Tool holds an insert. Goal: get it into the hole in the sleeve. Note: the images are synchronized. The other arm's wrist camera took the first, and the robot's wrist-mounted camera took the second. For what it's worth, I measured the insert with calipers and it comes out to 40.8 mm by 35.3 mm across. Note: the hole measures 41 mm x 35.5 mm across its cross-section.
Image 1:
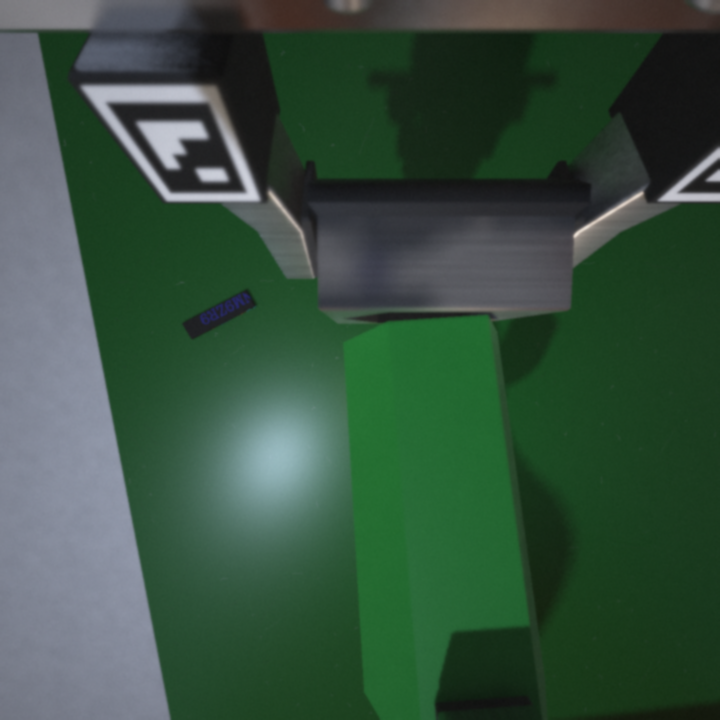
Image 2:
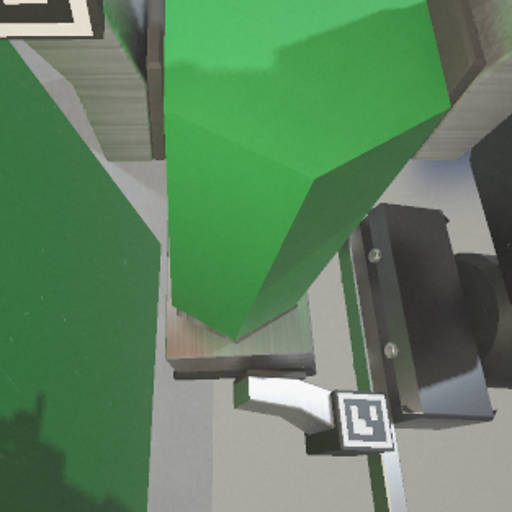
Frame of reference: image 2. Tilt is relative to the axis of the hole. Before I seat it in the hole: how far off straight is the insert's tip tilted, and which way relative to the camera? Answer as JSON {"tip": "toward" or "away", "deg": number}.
{"tip": "away", "deg": 6}
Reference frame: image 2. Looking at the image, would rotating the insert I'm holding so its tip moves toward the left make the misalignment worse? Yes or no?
Yes
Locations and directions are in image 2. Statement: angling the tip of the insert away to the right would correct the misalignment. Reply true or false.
true
